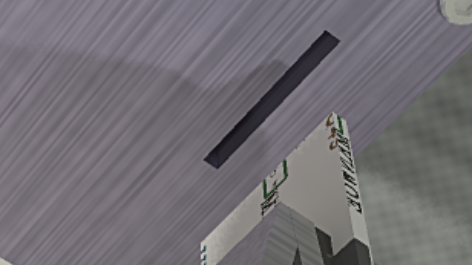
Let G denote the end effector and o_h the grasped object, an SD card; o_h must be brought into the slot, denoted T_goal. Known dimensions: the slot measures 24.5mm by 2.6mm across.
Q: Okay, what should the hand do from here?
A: Shift the SD card 0.8 mm right and 0.8 mm to the near side. Then push it straight in.
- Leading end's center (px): x=270, y=183
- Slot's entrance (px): x=269, y=102
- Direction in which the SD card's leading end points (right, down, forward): [0.05, -0.62, 0.78]
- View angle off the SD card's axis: 35°
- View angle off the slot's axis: 31°
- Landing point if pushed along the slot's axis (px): x=263, y=109
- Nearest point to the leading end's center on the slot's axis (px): x=276, y=177
